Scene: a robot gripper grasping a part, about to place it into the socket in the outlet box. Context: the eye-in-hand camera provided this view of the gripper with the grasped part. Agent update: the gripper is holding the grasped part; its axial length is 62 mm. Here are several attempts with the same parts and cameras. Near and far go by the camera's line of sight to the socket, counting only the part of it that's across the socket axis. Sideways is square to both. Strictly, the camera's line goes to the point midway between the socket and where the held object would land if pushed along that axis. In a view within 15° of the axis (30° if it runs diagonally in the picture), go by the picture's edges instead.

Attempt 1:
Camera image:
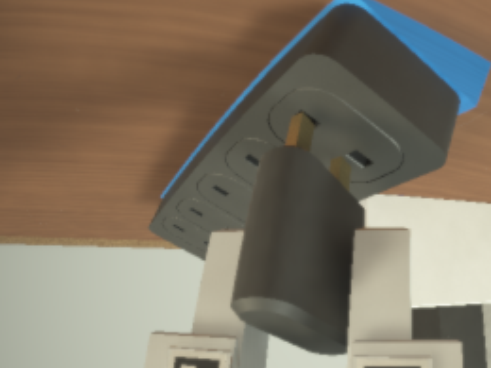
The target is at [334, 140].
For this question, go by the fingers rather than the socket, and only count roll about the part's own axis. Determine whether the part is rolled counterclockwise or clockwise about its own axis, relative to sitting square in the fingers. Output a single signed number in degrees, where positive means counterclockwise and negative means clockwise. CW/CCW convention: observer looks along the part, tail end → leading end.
23

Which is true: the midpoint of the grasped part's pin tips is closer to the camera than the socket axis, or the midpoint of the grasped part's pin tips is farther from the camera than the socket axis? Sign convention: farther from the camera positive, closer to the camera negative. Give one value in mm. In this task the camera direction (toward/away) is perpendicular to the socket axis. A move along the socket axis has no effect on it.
-1.3

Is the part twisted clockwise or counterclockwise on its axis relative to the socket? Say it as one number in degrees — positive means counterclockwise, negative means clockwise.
-22

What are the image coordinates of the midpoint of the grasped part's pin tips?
[323, 141]

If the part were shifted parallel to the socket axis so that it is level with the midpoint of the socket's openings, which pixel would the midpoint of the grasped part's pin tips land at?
[326, 134]

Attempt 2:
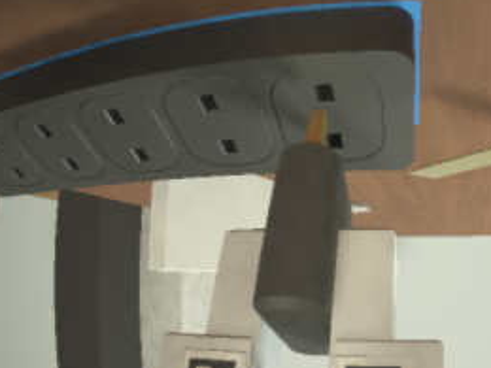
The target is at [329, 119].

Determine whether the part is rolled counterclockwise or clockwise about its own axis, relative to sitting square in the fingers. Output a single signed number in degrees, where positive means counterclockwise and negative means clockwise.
0

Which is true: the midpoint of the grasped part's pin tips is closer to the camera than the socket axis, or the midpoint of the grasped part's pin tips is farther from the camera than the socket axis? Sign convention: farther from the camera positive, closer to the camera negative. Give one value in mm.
0.0

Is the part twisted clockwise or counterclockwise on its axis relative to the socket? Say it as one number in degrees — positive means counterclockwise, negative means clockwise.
0

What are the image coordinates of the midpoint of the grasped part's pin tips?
[325, 141]

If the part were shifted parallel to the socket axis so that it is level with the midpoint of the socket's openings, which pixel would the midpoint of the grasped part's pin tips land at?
[329, 119]

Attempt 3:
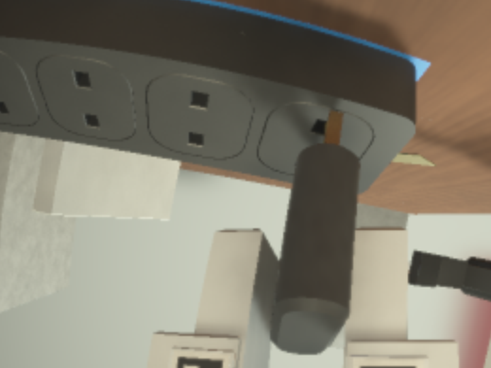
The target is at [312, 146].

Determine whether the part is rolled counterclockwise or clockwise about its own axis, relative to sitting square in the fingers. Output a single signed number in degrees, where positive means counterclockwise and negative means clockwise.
-19

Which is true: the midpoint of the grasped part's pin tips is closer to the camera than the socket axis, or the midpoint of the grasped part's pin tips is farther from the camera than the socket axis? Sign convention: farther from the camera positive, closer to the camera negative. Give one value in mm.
-9.0

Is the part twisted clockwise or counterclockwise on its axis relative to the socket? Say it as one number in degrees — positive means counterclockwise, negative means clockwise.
7

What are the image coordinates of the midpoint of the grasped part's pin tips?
[327, 141]

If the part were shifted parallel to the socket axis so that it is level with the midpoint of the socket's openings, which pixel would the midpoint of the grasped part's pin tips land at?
[329, 132]

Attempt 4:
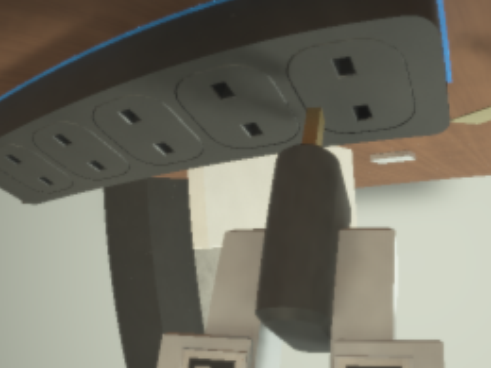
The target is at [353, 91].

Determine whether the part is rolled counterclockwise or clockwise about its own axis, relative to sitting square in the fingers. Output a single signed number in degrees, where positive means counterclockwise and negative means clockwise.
0

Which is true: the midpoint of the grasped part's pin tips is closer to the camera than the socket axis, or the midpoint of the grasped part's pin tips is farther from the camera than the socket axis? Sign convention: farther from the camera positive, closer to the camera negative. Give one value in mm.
9.6

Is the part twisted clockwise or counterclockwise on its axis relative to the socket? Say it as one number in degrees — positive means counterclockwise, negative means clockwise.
-8

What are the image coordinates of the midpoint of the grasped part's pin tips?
[322, 136]

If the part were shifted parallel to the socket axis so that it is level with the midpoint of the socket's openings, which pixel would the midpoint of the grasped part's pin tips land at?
[325, 109]

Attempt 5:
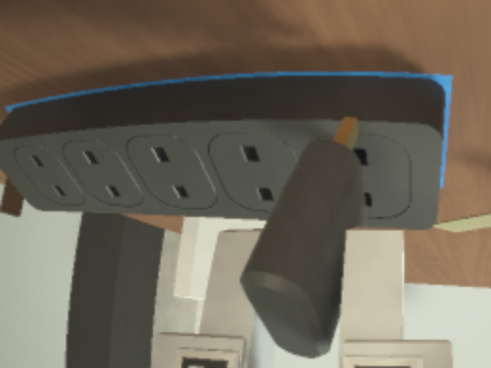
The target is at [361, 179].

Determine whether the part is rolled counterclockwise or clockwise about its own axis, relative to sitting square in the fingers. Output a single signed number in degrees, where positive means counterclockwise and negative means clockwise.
-1

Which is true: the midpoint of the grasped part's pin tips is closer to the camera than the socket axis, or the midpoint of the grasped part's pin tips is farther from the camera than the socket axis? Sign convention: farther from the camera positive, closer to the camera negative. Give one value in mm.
-17.2

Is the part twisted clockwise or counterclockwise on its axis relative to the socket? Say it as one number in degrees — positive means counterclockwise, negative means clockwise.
0

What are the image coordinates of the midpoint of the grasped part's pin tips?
[355, 152]

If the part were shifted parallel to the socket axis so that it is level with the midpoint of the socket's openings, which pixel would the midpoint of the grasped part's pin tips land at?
[357, 142]

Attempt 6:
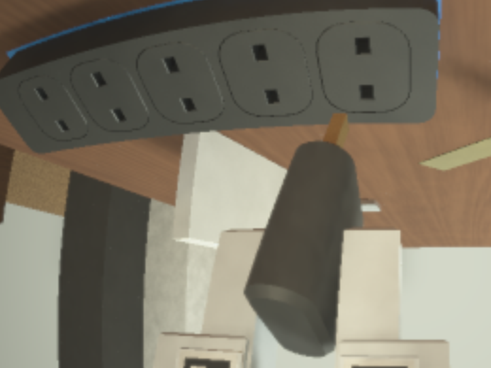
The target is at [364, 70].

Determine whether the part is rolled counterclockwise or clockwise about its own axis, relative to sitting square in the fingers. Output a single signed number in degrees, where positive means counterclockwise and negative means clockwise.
0

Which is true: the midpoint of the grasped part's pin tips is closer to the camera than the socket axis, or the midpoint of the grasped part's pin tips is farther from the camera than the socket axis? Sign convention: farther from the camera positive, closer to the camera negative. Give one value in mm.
-0.9

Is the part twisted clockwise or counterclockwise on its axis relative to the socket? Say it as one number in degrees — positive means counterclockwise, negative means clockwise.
0

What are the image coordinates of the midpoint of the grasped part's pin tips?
[345, 146]

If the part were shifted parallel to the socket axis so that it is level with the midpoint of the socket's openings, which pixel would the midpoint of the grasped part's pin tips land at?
[358, 67]

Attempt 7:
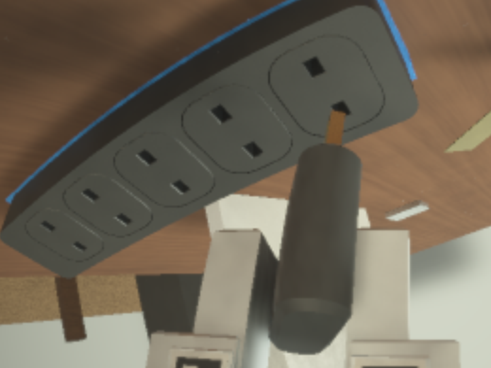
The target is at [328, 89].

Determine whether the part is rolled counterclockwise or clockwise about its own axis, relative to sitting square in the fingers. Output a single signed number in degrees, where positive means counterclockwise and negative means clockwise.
-21

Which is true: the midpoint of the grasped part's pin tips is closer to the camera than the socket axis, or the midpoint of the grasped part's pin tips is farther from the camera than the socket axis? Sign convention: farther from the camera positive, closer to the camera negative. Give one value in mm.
-1.3

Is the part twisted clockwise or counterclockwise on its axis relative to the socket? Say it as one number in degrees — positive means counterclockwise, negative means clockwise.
-39

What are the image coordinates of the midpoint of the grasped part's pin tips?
[328, 141]

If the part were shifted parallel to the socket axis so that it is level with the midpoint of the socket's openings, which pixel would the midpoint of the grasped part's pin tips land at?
[323, 87]

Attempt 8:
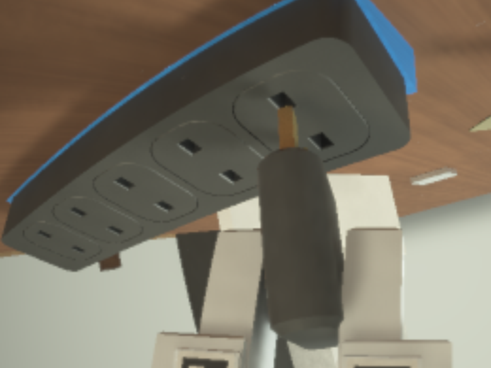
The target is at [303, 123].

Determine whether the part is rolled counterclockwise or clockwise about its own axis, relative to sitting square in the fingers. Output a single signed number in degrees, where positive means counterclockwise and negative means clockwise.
-1

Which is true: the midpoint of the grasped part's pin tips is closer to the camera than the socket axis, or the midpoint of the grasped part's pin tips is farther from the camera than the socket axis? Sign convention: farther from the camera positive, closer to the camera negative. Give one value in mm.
-1.4

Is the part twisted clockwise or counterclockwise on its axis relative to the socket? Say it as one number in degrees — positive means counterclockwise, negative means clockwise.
-21

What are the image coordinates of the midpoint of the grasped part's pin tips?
[295, 133]

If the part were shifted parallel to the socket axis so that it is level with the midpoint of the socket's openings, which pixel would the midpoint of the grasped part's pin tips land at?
[296, 120]
